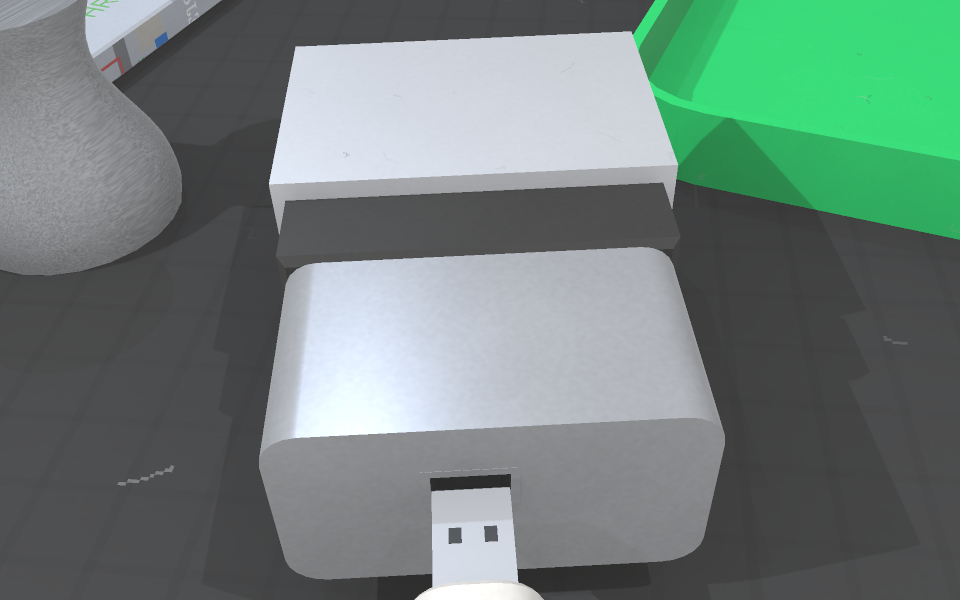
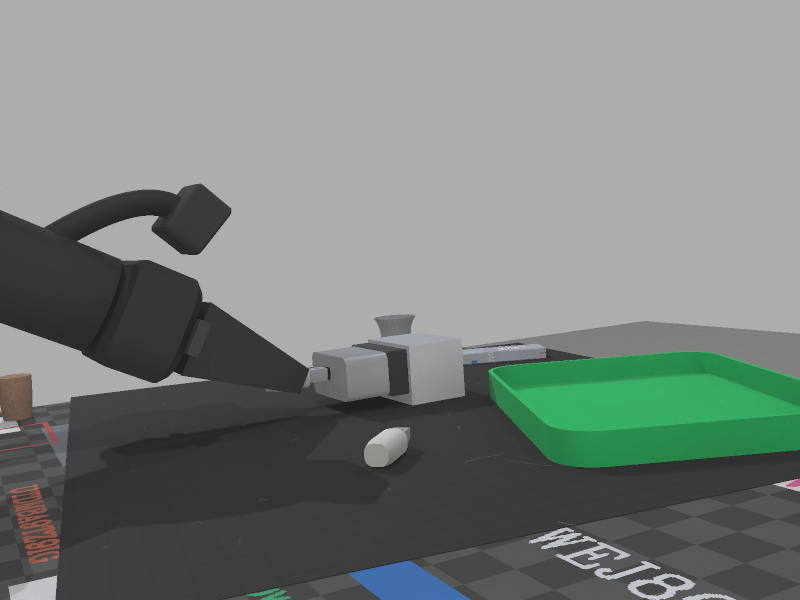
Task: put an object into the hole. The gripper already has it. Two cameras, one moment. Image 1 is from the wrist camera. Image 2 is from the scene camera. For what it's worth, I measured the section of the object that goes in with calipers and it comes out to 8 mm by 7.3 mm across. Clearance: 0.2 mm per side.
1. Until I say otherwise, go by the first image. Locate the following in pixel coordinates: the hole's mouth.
(471, 498)
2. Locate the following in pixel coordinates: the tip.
(471, 508)
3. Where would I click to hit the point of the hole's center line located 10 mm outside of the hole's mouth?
(475, 581)
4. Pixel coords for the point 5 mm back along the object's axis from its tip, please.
(473, 549)
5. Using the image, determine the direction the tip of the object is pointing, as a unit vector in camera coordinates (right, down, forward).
[-0.04, -0.67, 0.74]
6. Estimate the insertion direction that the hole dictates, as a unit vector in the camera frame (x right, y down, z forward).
[-0.04, -0.67, 0.74]
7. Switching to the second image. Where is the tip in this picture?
(325, 373)
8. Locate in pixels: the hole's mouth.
(327, 373)
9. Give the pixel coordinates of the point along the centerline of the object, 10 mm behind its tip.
(309, 375)
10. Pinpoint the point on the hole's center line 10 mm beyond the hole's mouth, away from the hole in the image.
(311, 375)
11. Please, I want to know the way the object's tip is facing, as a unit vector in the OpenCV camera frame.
[0.87, -0.10, 0.49]
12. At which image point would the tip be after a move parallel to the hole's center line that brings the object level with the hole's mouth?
(327, 373)
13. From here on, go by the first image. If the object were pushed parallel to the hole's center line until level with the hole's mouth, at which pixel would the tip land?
(471, 497)
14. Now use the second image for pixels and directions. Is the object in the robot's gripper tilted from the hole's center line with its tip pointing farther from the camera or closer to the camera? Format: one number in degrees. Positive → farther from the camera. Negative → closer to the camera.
0
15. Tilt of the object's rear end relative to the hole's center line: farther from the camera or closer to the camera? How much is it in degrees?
0°
